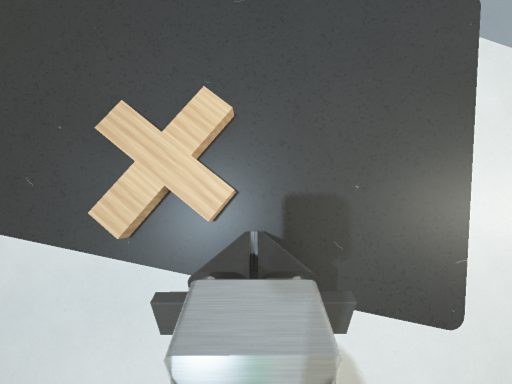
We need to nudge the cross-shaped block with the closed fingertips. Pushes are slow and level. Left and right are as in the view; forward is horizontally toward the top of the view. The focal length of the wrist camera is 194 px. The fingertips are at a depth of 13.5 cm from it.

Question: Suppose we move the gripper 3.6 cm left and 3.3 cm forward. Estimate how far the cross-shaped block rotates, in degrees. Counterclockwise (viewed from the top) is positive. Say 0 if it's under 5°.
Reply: 0

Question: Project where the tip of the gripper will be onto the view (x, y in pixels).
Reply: (203, 191)
